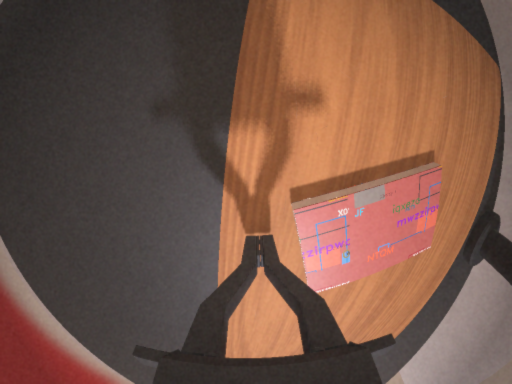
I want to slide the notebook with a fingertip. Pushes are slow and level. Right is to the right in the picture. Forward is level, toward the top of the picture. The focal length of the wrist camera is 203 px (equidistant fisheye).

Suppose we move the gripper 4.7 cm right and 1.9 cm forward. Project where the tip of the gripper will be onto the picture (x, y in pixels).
[325, 217]

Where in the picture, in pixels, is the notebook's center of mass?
[378, 230]

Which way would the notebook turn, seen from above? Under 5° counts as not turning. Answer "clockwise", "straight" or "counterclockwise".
clockwise

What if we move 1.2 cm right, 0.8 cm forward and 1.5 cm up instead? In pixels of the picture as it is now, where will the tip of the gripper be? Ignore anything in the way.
[278, 244]

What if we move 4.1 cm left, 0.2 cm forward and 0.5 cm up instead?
[201, 242]

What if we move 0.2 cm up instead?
[259, 242]

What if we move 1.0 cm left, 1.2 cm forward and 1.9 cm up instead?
[243, 243]

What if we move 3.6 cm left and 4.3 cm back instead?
[216, 281]

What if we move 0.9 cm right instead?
[271, 241]
